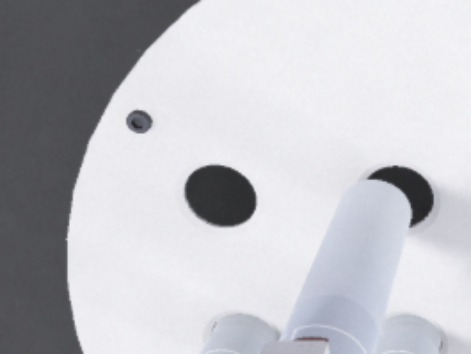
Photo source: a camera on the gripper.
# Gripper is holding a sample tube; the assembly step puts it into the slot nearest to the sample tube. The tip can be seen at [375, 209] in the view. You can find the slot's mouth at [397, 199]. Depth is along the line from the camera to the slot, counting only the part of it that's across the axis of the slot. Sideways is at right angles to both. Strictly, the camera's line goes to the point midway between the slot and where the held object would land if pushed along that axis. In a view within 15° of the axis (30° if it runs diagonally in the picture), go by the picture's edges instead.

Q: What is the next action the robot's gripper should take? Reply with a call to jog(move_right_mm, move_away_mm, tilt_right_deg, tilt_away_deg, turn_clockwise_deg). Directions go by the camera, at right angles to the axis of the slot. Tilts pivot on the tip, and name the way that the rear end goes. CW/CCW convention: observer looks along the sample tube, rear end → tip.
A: jog(3.9, 0.2, 0, -1, 0)
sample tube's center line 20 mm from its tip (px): [358, 258]
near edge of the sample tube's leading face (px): [384, 182]
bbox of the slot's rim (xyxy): [360, 167, 433, 230]
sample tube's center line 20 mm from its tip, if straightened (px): [358, 257]
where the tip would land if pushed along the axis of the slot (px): [381, 194]
